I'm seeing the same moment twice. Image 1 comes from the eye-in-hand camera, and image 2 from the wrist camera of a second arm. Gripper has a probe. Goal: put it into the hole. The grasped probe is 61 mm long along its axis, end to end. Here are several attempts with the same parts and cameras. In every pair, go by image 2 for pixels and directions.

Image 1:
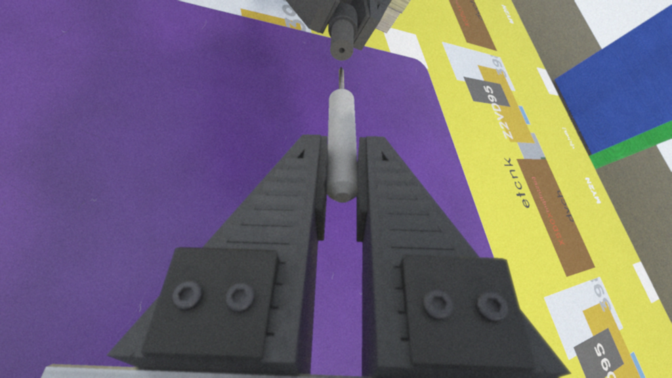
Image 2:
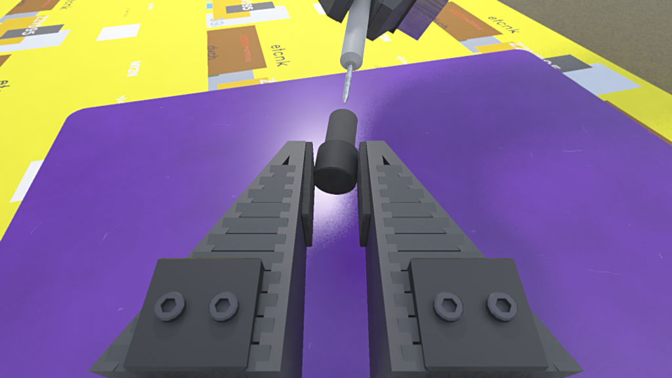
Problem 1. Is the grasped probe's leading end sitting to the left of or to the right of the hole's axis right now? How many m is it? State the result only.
left, 0.0004 m
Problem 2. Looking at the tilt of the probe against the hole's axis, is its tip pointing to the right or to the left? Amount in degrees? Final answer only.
0°
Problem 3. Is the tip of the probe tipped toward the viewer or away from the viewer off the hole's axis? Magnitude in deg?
away, 5°
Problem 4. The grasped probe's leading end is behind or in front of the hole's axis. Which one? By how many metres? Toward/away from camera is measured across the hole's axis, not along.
behind, 0.0010 m
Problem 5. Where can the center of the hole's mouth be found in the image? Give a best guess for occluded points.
(343, 120)
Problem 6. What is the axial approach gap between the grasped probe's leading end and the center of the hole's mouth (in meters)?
0.0087 m

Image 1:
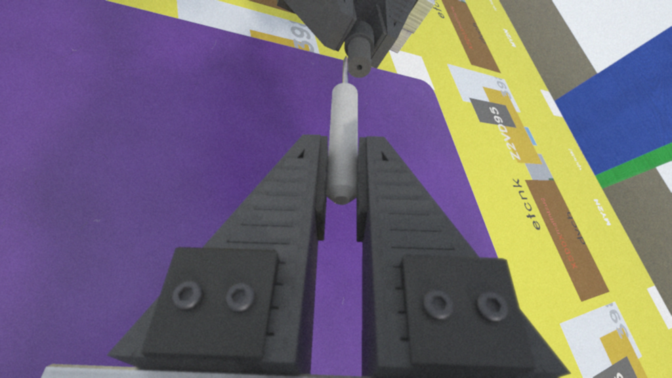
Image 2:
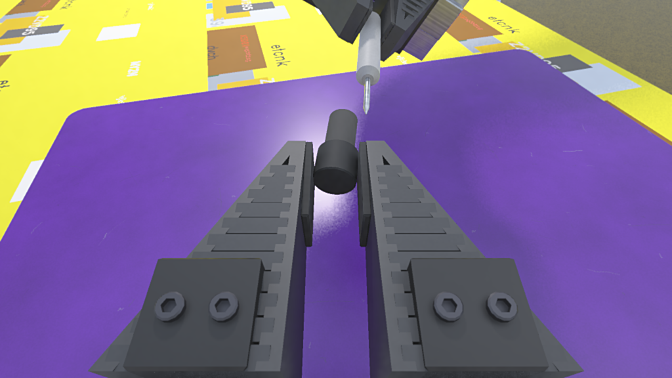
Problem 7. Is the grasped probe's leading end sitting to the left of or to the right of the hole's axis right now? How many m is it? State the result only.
right, 0.0065 m
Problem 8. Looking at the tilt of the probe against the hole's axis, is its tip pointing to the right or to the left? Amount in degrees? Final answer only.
right, 2°
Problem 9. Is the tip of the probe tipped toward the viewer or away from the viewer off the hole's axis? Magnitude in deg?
toward, 3°
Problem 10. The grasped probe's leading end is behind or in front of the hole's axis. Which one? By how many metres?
in front, 0.0025 m
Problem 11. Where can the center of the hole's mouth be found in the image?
(343, 120)
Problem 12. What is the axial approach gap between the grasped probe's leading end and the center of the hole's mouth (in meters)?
0.0009 m

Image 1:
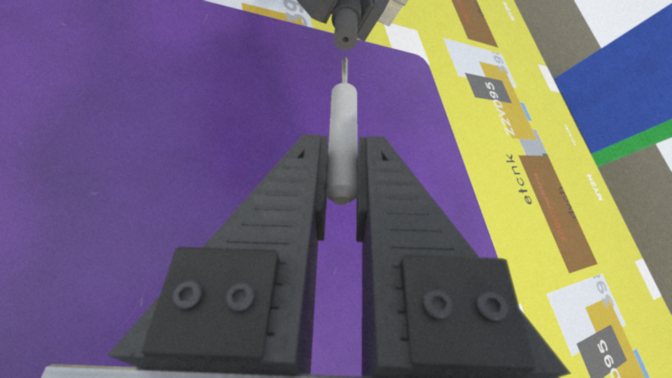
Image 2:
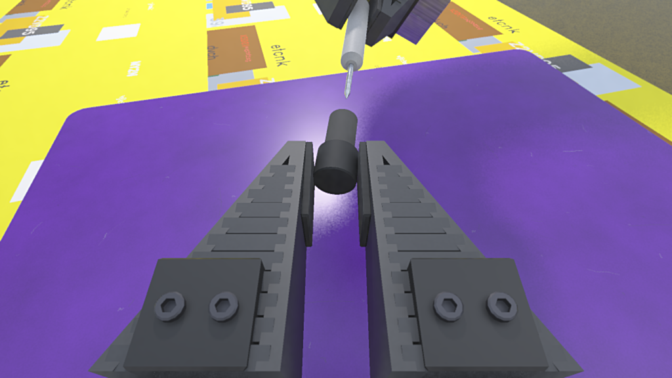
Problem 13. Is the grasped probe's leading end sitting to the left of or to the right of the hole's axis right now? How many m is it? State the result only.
left, 0.0001 m
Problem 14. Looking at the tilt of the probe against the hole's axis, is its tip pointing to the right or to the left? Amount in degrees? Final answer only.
0°
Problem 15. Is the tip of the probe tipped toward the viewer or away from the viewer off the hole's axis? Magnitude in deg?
0°
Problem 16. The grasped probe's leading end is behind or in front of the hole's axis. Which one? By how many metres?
behind, 0.0001 m
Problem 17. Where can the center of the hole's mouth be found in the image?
(343, 120)
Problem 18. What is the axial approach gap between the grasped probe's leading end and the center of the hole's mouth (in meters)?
0.0100 m
